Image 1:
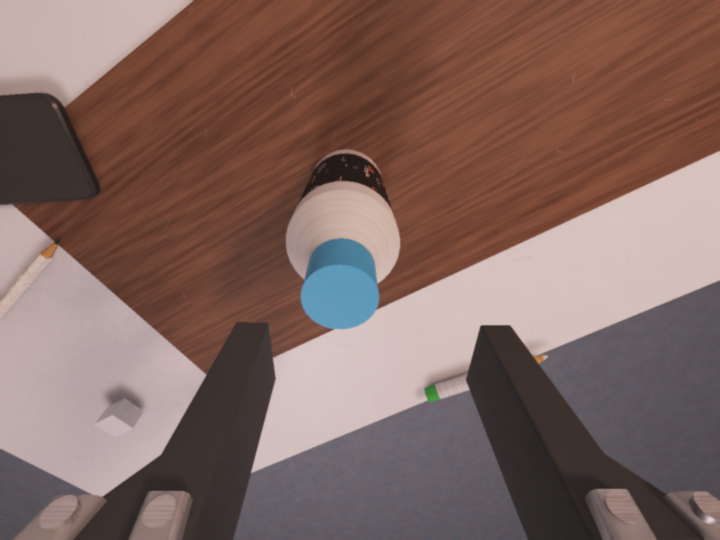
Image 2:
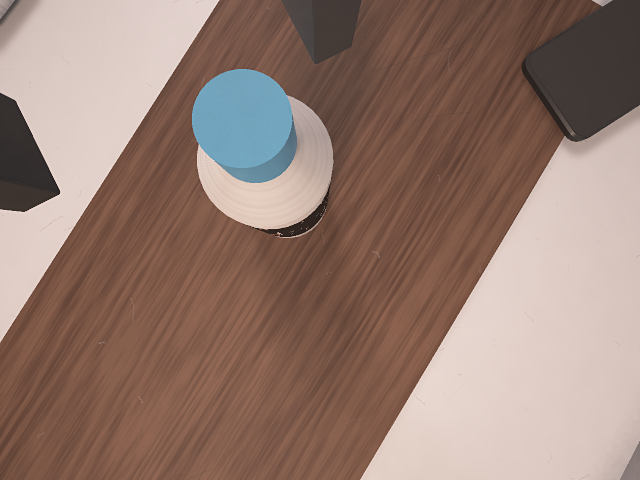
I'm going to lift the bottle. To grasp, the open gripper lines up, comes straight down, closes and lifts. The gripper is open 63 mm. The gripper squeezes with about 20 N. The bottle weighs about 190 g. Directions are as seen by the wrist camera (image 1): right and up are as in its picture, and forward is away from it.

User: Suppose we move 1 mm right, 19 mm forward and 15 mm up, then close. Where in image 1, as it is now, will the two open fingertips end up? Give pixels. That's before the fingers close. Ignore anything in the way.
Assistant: (287, 298) and (456, 300)

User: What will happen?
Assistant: It's held firmly, and lifts cleanly.
